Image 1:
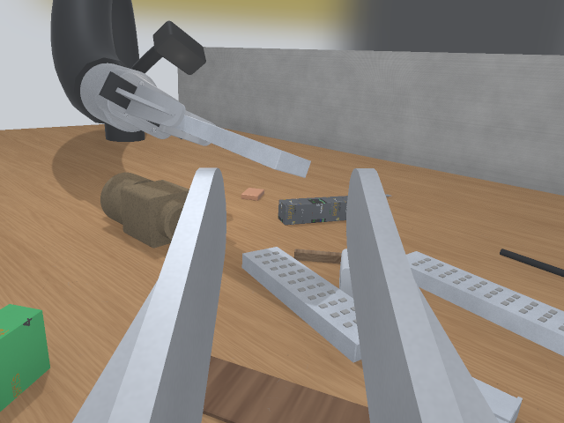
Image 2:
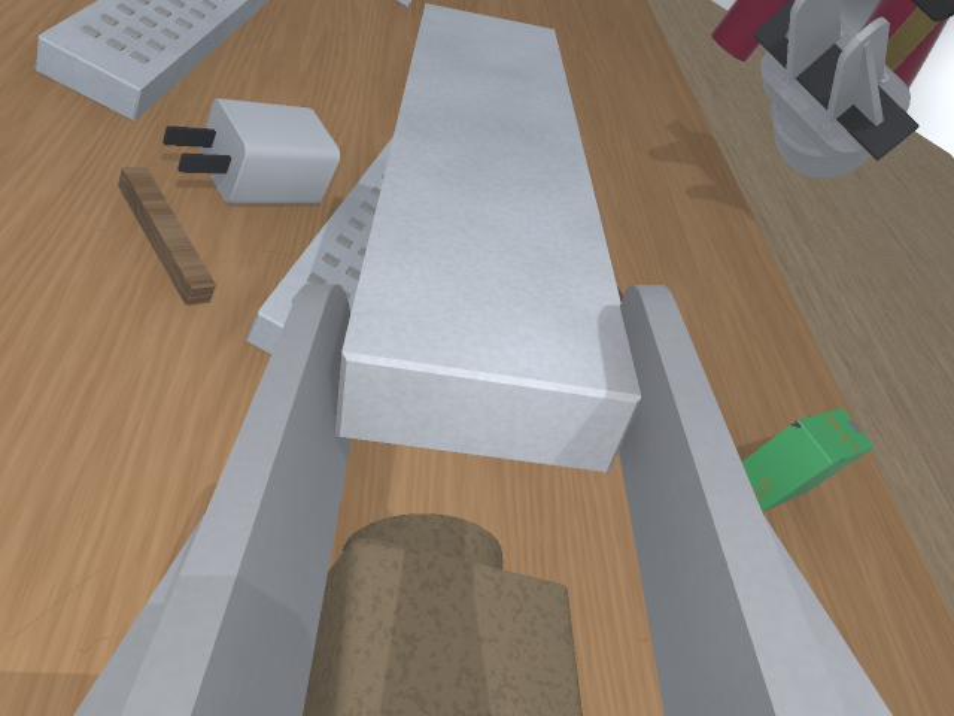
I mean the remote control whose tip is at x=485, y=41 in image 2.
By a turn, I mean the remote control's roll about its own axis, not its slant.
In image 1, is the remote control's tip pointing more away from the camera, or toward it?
toward

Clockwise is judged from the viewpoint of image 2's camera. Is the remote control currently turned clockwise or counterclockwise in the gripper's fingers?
clockwise

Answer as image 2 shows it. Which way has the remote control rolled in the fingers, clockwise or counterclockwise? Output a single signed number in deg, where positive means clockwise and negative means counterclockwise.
+11

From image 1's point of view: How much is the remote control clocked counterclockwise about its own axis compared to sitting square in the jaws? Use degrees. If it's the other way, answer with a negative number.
+11

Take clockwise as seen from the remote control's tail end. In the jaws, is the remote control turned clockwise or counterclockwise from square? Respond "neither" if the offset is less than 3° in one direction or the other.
clockwise
